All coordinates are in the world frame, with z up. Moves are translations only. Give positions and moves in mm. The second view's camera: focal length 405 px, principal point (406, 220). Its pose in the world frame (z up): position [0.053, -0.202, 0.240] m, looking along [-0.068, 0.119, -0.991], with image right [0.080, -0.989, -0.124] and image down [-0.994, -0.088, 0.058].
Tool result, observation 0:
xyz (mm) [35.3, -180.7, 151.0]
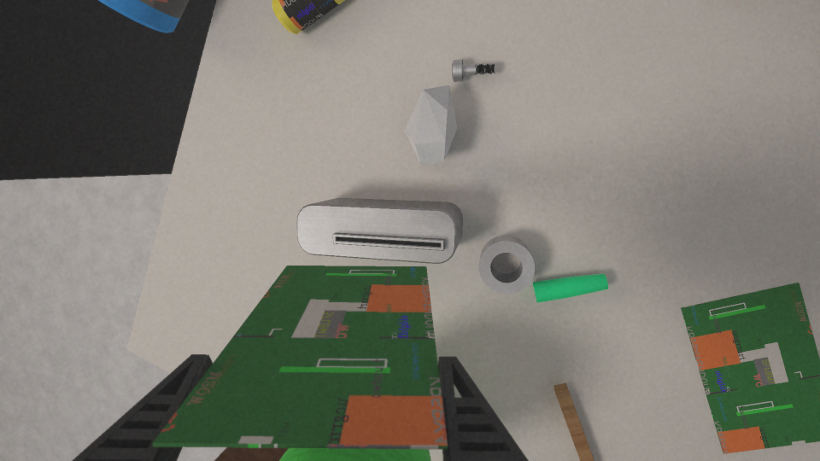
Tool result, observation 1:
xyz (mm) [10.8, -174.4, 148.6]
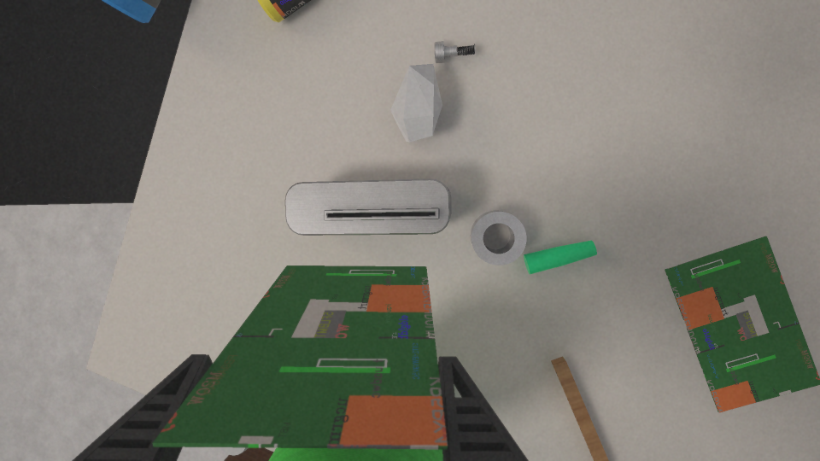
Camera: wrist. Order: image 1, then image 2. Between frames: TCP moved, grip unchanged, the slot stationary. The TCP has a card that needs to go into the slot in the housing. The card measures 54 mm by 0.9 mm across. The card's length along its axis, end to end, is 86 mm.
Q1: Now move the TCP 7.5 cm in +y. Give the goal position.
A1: [10.8, -99.4, 148.6]
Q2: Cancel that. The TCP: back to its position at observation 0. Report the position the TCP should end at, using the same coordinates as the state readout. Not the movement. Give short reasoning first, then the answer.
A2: Now at [10.8, -174.4, 148.6]
Move by [24.5, -6.3, 2.4]
x: 10.8 + 24.5 = 35.3
y: -174.4 - 6.3 = -180.7
z: 148.6 + 2.4 = 151.0
So: [35.3, -180.7, 151.0]
